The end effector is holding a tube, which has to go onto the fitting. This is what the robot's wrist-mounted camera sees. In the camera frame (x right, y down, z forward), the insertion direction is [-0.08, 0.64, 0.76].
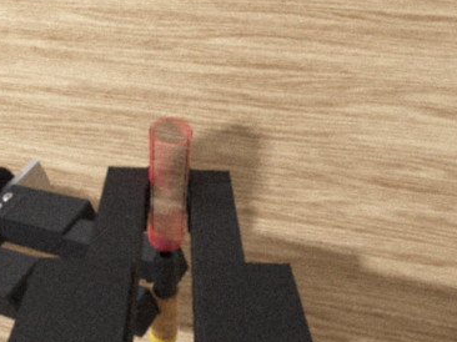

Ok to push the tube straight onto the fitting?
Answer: Yes. It's lined up and straight, so push it straight on.
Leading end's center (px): (166, 237)
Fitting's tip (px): (166, 253)
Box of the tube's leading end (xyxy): [148, 223, 184, 251]
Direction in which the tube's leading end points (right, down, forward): [-0.08, 0.65, 0.75]
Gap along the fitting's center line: 0.011 m
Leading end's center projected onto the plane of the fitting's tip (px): (166, 253)
